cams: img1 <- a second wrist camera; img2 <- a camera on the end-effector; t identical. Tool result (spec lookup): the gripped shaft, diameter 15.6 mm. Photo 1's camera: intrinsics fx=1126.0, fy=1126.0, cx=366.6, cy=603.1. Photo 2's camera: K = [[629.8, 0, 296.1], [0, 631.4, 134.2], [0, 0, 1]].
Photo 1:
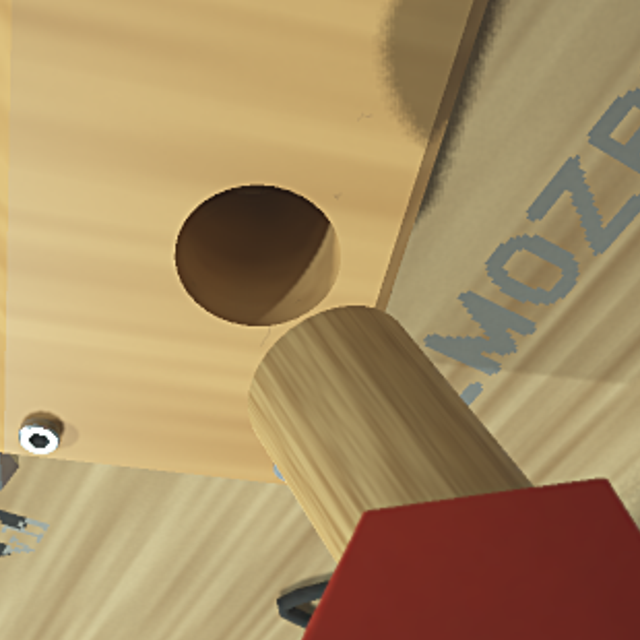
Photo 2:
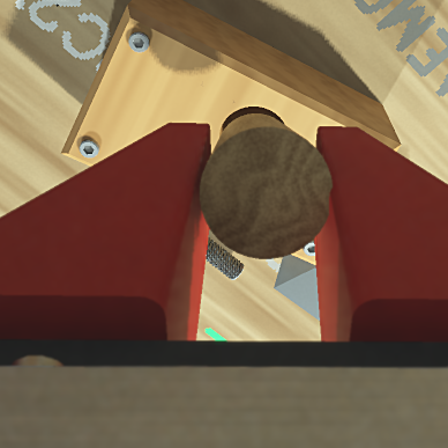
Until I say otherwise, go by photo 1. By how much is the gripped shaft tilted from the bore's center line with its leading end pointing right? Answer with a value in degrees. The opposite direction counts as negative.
-20
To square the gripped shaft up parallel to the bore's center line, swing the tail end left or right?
Left
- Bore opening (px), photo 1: [258, 259]
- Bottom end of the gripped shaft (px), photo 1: [332, 385]
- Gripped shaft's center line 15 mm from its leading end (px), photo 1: [411, 495]
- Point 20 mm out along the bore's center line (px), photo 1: [266, 400]
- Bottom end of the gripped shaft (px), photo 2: [255, 152]
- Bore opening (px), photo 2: [253, 138]
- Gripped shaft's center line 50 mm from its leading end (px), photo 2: [266, 190]
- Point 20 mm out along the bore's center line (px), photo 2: [252, 179]
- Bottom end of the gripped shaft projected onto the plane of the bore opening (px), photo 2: [256, 115]
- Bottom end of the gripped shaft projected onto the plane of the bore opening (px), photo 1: [317, 251]
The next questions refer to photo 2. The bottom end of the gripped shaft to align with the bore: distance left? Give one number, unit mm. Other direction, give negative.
0.5
